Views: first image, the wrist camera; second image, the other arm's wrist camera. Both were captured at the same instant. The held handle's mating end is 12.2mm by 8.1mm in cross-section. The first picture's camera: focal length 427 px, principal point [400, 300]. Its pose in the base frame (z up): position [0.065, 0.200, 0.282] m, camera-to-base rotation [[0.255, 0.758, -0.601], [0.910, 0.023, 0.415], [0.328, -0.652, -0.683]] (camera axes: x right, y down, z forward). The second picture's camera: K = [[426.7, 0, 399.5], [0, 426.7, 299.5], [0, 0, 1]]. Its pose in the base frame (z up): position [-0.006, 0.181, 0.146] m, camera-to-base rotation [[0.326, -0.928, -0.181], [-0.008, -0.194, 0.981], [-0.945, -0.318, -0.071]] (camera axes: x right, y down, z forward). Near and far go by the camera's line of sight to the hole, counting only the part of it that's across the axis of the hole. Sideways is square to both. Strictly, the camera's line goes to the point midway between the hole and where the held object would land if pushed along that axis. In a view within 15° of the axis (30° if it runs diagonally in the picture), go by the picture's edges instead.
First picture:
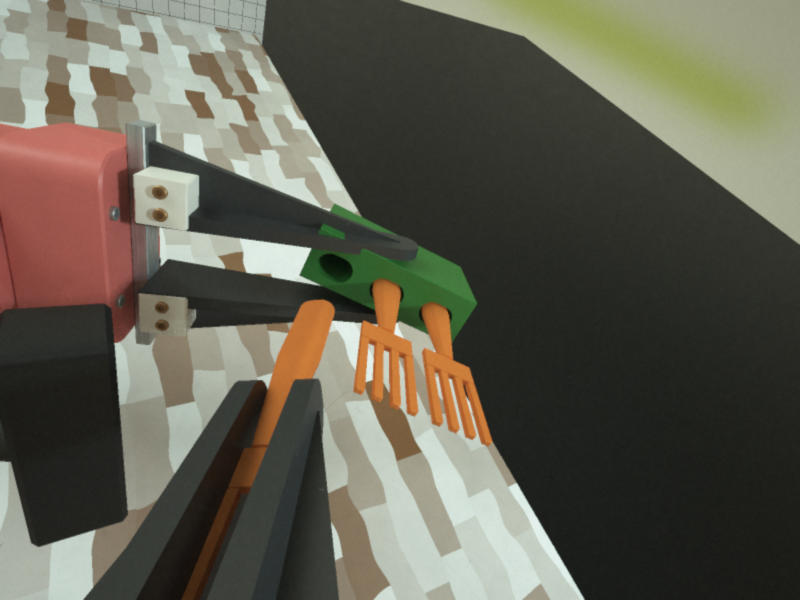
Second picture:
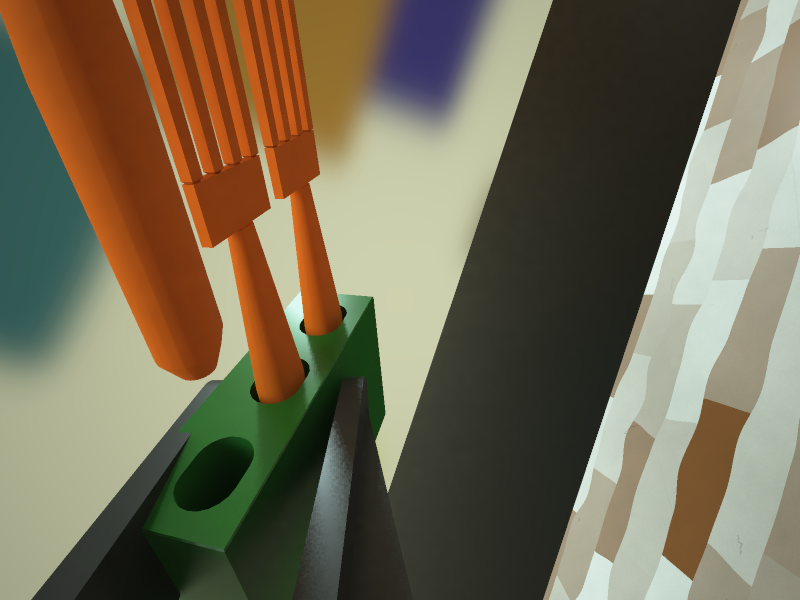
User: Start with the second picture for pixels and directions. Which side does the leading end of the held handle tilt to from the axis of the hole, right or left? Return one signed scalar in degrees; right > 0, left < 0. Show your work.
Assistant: Leading end at [199, 362]
30 mm back along its center line: [111, 134]
If it were straight, that would be at [110, 133]
The difference has a component of 0.0 px left
At about 11.3 px/mm, that's 0.0 / 11.3 = 0.0 mm
Its rear end leans asin(0.0 / 30) = 0° that way
=> 0
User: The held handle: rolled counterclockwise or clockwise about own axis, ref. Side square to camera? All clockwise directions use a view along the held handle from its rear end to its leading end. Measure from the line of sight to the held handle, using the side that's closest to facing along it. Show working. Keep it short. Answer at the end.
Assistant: Across its leading end, its midline runs from [180, 366] to [217, 358]
Square to the camera, that would run from [180, 369] to [217, 355]
So it's rolled about 16° clockwise
=> Clockwise
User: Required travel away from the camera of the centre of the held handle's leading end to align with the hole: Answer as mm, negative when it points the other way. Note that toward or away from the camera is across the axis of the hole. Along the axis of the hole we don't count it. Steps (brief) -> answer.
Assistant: The second picture: leading end at [199, 362], hole at [215, 470]
The first picture: leading end at [319, 306], hole at [334, 268]
Let g be the gap along the axis, d the offset away from the second picture's camera, and s the offset to the right in the second picture
s ≈ 3.6 mm
In the second picture it looks 14.1 mm out along the axis: 0.69 g + 0.72 d - 0.02 s = 14.1
In the first picture it looks 14.7 mm out along the axis: 0.36 g - 0.62 d + 0.7 s = 14.7
Solving: g = 25.6 mm, d = -4.8 mm
=> 4.8
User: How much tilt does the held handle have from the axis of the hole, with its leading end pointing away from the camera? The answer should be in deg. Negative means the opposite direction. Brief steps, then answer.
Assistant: Leading end at [199, 362]
30 mm back along its center line: [111, 134]
If it were straight, that would be at [110, 133]
The difference has a component of 1.1 px toward the camera
At about 1.46 px/mm, that's 1.1 / 1.46 = 0.8 mm
Its rear end leans asin(0.8 / 30) = 2° that way, so its leading end points away from the camera
=> 2
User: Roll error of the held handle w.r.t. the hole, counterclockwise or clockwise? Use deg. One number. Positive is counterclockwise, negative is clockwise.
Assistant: 31
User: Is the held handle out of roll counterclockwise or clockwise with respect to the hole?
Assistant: Counterclockwise
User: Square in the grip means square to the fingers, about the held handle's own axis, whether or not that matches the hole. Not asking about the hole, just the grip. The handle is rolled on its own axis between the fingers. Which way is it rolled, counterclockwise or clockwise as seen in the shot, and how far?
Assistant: Counterclockwise, 3°
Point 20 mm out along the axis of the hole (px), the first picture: [328, 287]
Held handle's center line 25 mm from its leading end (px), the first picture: [305, 341]
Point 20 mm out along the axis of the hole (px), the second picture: [177, 384]
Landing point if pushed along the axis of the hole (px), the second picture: [244, 479]
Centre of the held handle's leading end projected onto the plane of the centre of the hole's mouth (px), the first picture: [328, 279]
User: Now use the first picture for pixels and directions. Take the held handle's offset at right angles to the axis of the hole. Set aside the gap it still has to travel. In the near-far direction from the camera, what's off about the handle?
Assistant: It's too far from the camera.
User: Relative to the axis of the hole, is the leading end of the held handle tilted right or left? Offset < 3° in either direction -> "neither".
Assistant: neither
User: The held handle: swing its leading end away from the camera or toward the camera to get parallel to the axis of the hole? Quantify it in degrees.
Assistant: 1° away
